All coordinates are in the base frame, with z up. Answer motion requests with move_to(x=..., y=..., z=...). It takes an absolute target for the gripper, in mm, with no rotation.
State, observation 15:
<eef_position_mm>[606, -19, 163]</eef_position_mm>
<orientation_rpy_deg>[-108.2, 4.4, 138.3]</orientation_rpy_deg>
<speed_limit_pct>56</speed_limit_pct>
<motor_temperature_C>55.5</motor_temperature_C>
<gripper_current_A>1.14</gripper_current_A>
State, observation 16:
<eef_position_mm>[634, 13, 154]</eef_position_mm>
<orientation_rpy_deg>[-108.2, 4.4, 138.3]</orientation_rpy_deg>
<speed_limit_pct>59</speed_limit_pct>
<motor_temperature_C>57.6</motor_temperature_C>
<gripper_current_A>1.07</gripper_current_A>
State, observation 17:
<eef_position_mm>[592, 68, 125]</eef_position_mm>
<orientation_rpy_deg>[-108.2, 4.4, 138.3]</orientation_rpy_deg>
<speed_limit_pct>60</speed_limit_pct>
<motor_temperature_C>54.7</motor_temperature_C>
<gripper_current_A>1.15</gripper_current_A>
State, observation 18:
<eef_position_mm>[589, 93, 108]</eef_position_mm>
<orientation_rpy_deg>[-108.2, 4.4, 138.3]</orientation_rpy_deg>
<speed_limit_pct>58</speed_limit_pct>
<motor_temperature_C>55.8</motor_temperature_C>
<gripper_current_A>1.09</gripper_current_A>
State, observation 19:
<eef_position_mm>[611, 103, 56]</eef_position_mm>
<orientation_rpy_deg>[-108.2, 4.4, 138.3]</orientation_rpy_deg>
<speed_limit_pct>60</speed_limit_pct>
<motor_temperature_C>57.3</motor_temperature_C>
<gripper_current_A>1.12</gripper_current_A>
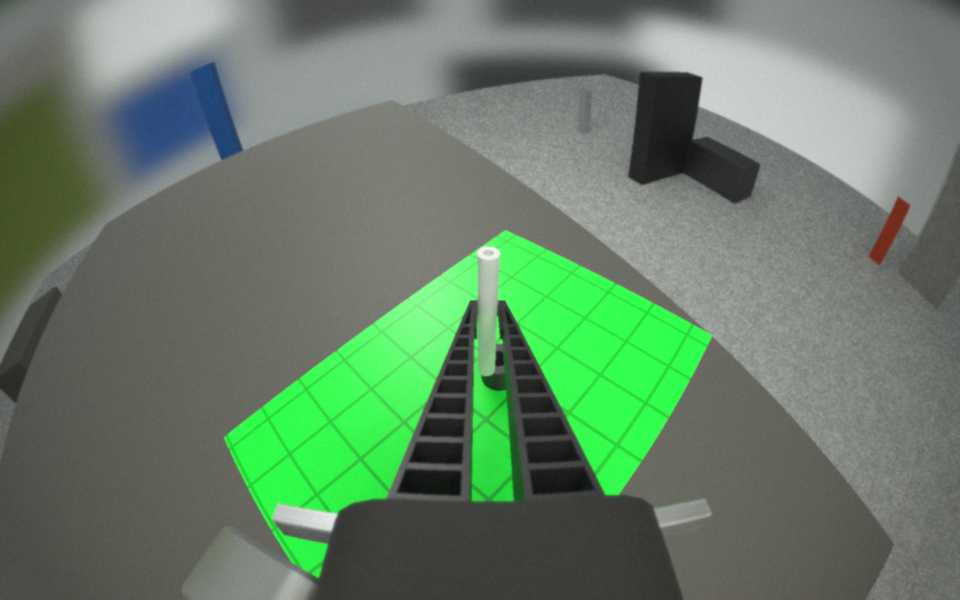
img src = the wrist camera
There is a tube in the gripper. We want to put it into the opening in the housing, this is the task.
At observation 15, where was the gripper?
[606, -19, 163]
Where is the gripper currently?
[611, 103, 56]
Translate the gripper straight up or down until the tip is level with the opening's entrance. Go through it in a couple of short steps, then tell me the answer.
Now at [611, 103, 56]
Move by [0, 0, -4]
x: 611 + 0 = 611
y: 103 + 0 = 103
z: 56 - 4 = 52
Answer: move_to(x=611, y=103, z=52)
